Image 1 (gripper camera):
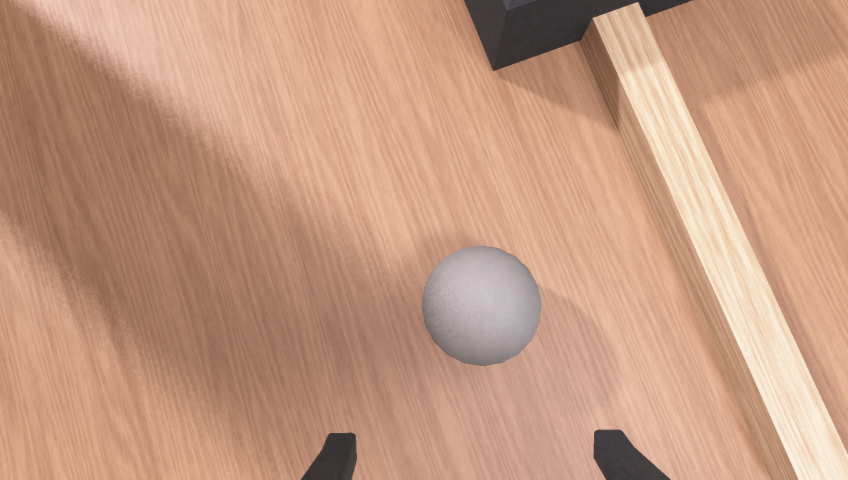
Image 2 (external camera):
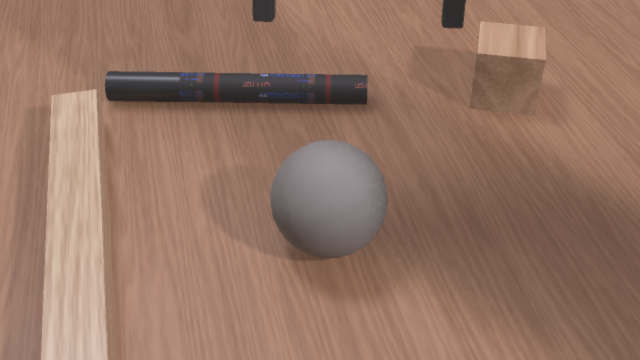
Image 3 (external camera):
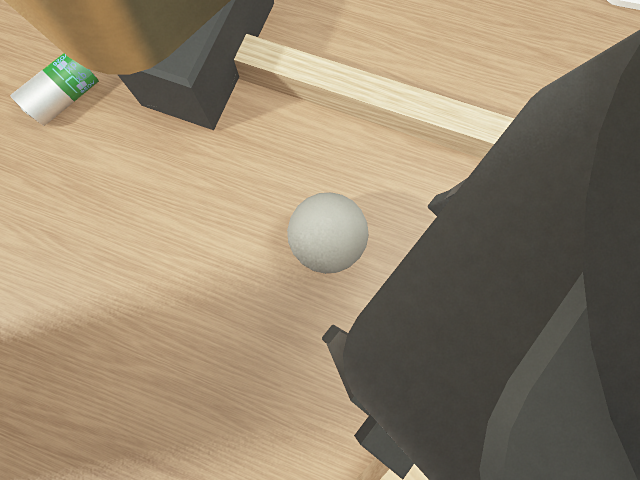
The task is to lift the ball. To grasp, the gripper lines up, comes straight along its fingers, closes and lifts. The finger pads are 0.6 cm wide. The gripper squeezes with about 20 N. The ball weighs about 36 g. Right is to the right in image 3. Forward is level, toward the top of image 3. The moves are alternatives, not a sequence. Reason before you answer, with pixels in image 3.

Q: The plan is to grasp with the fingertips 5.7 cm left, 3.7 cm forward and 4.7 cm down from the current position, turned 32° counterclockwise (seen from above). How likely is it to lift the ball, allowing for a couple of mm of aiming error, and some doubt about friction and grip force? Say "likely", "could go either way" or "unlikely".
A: Open fingertips: (266, 278) and (284, 166)
Their height above the table: 3.7 cm
Way in: clear.
Between the pads: nothing. They close 0.6 cm to the side of it.
Answer: unlikely

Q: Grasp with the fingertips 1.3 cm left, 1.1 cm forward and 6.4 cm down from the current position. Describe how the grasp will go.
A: Open fingertips: (314, 314) and (384, 227)
Their height above the table: 2.0 cm
Way in: clear.
The fingers overlap it by 0.9 cm from their tips.
They only catch its edge, so the first finger pushes it aside.
Answer: A finger catches its edge, and pushes it aside.

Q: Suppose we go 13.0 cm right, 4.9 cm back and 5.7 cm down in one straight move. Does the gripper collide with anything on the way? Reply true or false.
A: Path of the gripper's tip: (388, 270) to (615, 375)
Height above the table: 8.4 cm to 2.8 cm
Nothing is in the way.
Answer: false
